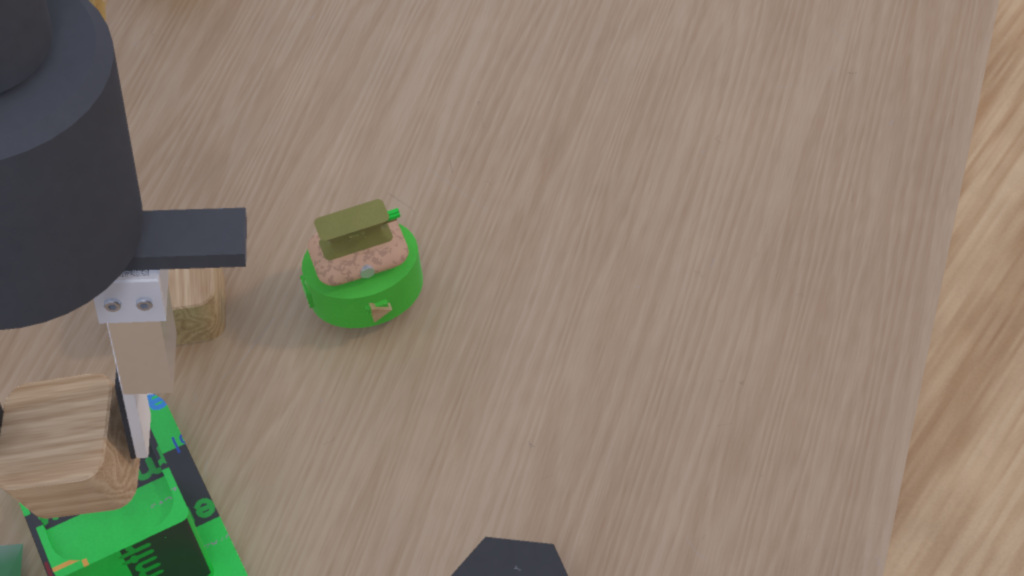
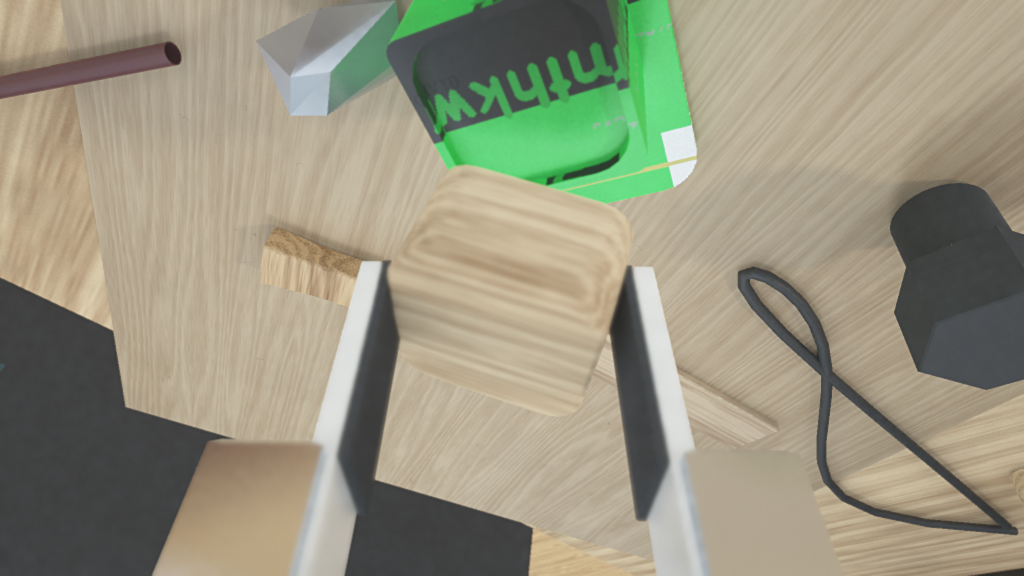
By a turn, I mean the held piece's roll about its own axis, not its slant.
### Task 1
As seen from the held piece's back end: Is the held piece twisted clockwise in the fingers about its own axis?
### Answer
Yes
